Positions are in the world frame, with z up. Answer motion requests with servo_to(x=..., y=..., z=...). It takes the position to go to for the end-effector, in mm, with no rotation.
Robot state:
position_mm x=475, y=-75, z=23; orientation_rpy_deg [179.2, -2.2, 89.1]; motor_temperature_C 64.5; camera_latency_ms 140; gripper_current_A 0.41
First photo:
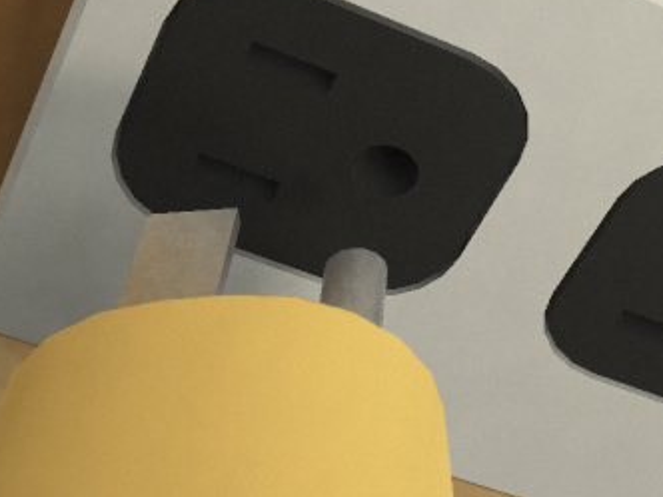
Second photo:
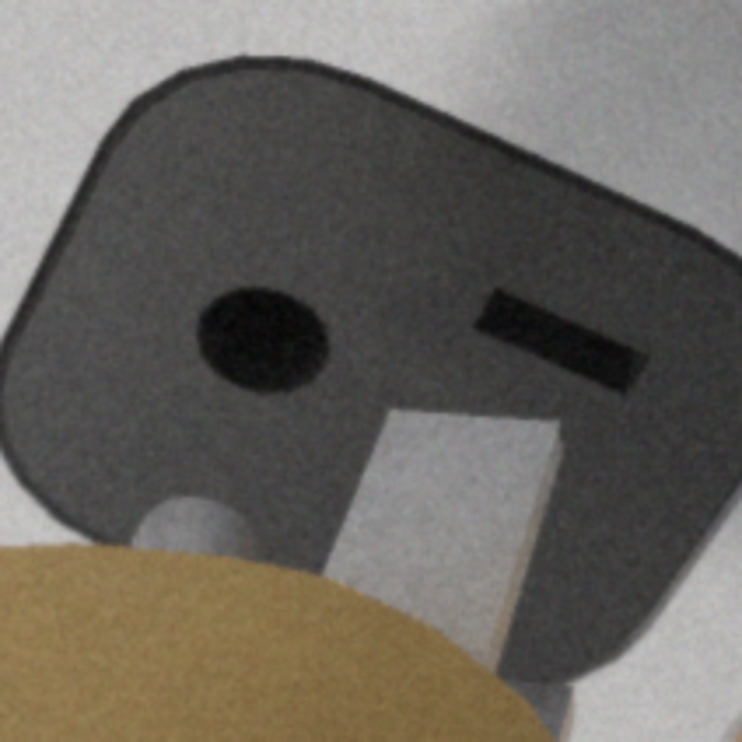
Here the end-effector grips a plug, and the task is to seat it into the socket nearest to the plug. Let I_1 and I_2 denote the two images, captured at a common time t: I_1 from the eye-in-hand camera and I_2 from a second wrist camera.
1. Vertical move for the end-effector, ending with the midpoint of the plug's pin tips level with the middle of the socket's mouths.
servo_to(x=475, y=-75, z=11)
